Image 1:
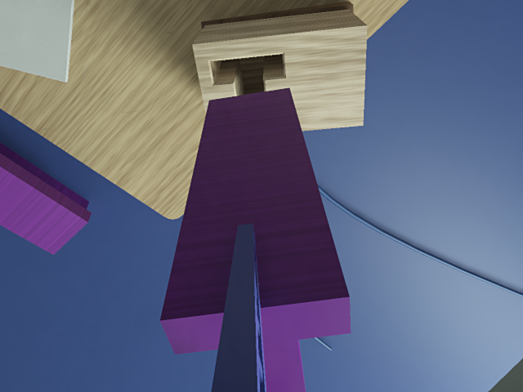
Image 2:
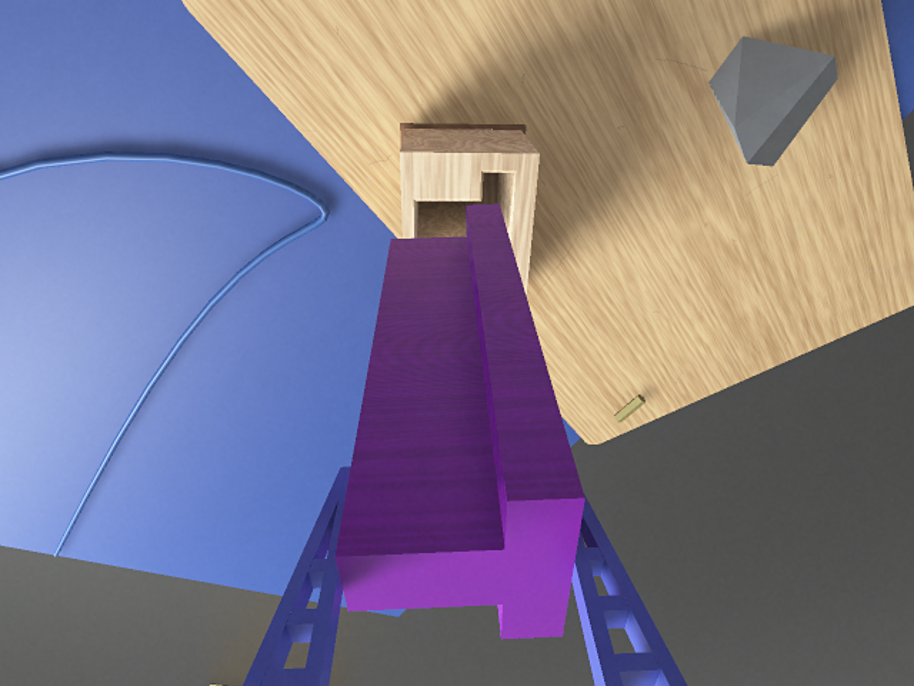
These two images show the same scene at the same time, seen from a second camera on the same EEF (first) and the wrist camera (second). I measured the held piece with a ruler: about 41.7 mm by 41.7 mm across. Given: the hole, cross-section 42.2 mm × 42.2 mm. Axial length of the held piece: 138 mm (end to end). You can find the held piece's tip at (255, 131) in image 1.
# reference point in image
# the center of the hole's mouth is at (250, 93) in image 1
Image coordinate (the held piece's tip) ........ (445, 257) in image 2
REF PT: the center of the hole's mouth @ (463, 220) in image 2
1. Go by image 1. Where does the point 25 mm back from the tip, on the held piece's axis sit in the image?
(256, 152)
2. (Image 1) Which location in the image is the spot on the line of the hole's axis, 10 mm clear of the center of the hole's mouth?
(249, 99)
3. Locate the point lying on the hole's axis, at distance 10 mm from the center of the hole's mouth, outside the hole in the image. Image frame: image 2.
(464, 228)
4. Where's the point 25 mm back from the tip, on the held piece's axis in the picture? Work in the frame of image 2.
(446, 286)
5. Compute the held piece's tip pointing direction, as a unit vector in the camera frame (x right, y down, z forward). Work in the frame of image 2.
[-0.03, -0.55, 0.83]
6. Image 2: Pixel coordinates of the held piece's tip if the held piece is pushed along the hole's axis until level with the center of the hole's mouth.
(443, 227)
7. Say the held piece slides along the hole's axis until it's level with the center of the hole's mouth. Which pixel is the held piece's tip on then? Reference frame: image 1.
(256, 107)
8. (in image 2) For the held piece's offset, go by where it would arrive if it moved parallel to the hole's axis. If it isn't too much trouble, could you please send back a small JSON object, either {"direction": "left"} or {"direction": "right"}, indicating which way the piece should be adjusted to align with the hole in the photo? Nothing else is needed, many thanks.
{"direction": "right"}
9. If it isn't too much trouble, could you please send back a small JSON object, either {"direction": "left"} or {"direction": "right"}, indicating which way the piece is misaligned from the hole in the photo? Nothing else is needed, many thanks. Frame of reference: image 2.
{"direction": "left"}
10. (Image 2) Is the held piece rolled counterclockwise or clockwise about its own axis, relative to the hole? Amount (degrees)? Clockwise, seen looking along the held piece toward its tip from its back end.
2° counterclockwise
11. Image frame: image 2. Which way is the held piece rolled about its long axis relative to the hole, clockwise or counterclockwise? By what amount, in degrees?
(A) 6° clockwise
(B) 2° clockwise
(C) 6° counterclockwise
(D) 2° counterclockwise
D
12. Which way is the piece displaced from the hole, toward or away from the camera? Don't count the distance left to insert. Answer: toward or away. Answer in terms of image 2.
away
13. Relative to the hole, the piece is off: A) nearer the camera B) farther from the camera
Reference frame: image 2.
B
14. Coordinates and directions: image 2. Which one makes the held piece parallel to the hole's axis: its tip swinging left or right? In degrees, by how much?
1° left
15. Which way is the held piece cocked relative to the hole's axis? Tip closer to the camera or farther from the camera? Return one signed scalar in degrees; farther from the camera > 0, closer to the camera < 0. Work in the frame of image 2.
-3
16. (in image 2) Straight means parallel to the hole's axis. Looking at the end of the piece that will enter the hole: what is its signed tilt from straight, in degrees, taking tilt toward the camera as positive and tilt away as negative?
3°
